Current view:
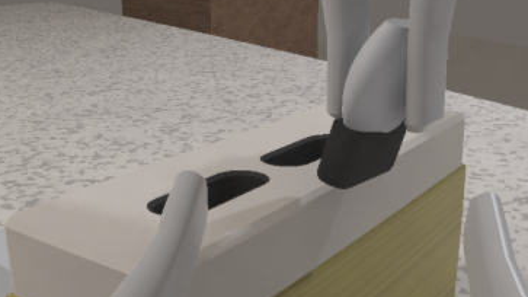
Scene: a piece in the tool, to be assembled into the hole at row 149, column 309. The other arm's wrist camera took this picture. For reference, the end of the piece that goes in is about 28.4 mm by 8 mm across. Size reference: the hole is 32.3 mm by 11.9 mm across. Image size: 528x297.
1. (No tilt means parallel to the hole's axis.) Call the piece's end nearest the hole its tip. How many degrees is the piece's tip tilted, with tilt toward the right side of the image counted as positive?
-17°

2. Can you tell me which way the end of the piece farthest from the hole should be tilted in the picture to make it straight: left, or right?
Left

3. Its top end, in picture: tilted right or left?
right

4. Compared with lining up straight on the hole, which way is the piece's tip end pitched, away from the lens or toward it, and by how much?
Away from the lens, 5°

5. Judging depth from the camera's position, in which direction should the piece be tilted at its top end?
Away from the camera's position

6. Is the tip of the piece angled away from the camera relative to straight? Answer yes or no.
yes

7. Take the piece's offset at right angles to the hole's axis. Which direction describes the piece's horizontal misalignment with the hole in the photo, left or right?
Right

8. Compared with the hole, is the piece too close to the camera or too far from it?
Too close

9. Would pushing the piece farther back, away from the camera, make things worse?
No

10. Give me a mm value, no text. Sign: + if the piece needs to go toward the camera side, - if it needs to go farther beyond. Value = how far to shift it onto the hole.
-29
